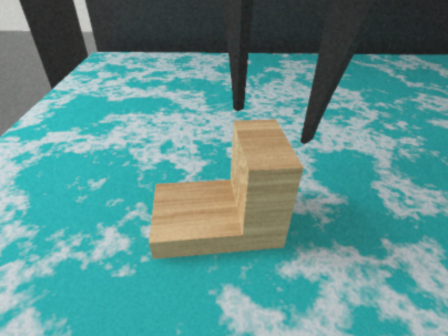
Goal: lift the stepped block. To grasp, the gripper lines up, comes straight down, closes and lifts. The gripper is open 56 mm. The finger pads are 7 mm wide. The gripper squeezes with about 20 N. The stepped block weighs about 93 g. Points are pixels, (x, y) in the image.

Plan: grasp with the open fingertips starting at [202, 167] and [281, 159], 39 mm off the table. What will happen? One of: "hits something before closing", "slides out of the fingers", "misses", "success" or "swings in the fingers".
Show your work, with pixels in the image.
Way in: clear.
The fingers overlap it by 27 mm from their tips.
Width at the pads: 28 mm
Once gripped, the pads press on it head-on.
Weight: about 93 g
Center of mass: [237, 194], 22 mm horizontally from the middle of where it's gripped
The pads can hold that.
Answer: success
